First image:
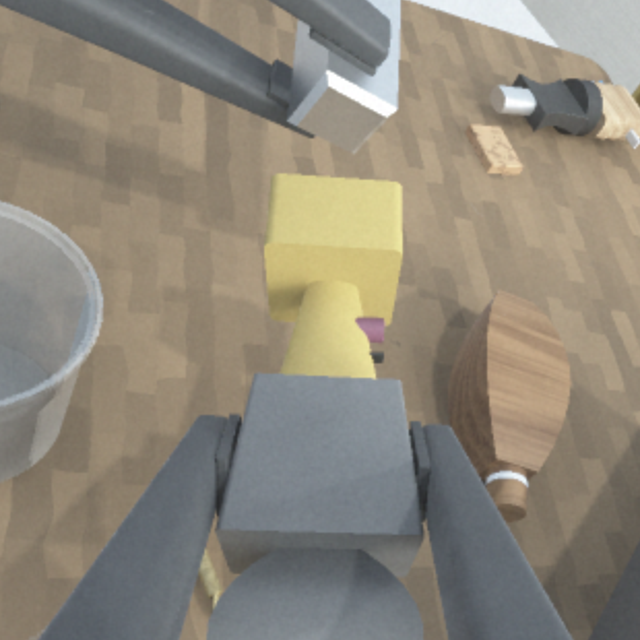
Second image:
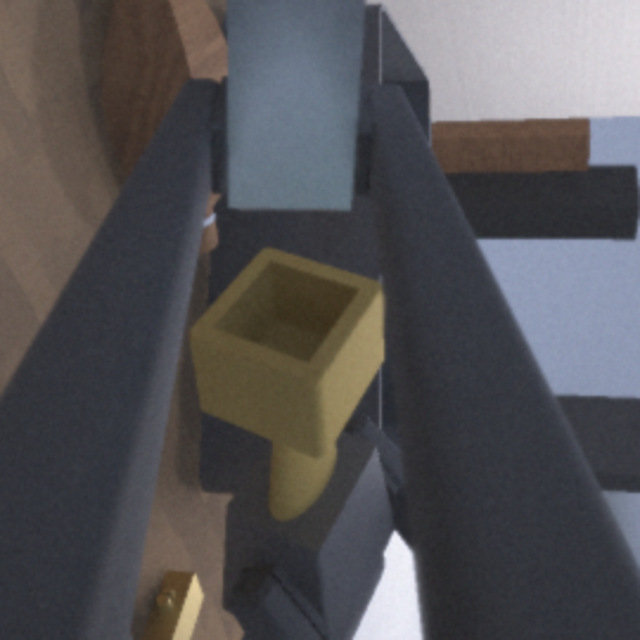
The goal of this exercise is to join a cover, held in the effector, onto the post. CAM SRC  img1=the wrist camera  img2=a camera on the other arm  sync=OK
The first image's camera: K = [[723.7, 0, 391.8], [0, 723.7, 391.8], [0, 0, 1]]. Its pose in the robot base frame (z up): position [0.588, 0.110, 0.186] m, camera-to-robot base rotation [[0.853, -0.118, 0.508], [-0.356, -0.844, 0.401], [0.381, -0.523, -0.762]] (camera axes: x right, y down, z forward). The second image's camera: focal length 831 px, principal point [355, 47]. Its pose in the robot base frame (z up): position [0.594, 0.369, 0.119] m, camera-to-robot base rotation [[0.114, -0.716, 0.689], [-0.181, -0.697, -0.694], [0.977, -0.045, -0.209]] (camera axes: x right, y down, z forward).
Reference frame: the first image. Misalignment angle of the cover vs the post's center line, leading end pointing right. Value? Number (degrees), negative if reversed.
-1
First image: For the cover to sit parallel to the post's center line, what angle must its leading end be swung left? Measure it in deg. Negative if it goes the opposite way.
-1
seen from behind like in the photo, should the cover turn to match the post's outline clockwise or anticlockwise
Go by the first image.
clockwise
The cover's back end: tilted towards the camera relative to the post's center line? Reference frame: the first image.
yes
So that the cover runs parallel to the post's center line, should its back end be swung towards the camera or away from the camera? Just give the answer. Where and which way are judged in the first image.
away
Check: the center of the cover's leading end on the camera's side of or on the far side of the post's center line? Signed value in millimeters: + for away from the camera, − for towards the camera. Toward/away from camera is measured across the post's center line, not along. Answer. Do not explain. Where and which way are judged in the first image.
0
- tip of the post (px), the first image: [341, 121]
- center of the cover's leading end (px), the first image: [335, 221]
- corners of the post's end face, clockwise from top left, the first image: [329, 85], [386, 116], [351, 152], [296, 126]
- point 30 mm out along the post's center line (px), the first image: [334, 217]
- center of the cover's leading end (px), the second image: [288, 307]
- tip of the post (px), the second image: [290, 181]
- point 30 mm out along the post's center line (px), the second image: [287, 304]
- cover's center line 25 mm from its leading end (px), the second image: [296, 397]
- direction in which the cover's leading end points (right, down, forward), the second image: [-0.04, -0.90, -0.43]
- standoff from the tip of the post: 31 mm
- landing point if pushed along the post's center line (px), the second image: [292, 180]
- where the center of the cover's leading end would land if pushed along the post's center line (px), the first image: [342, 121]
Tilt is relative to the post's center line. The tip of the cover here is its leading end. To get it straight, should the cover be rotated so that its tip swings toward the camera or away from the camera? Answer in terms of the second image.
Toward the camera
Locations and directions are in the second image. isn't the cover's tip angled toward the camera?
no
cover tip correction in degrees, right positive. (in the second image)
5
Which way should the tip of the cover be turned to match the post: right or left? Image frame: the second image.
Right
